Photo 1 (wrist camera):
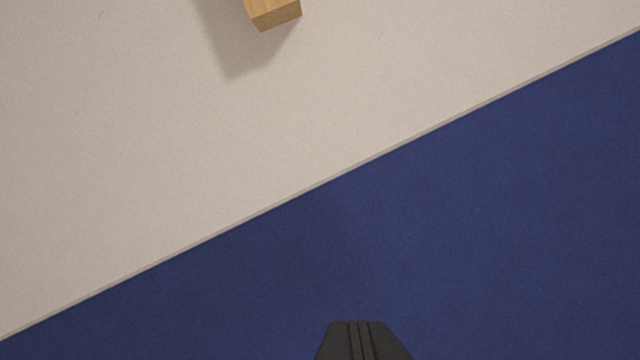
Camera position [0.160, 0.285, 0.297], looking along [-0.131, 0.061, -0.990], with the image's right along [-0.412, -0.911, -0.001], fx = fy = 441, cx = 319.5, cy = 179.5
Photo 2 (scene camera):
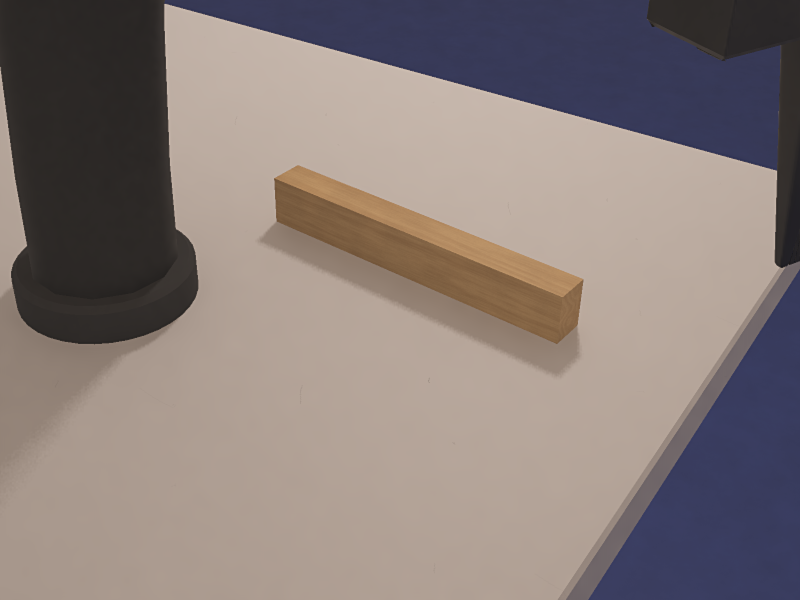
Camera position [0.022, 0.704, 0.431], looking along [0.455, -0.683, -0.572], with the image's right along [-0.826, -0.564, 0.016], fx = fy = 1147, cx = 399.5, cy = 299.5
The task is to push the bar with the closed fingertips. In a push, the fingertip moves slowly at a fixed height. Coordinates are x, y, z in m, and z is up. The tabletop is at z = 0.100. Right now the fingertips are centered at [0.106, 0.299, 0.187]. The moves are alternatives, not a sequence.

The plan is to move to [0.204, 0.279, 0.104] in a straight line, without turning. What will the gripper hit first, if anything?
The bar

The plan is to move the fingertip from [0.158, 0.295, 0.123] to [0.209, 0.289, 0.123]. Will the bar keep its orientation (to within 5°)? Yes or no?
Yes

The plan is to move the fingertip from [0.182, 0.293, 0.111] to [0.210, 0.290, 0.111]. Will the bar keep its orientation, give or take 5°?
Yes

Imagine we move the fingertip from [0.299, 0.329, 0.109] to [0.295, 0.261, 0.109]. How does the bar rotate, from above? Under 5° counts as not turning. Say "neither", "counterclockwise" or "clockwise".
clockwise

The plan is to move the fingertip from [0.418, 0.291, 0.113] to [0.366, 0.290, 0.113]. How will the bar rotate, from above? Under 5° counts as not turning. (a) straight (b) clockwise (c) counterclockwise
a
